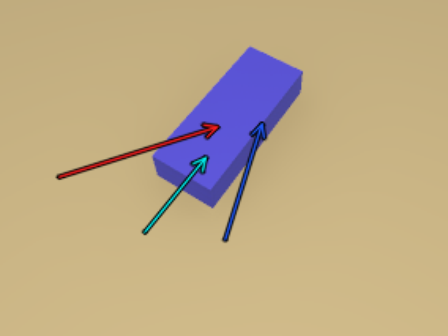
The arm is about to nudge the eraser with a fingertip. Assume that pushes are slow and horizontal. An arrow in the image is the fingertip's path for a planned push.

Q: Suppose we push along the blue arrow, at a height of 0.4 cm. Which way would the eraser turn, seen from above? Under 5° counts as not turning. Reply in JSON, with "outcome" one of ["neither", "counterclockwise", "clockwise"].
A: {"outcome": "neither"}
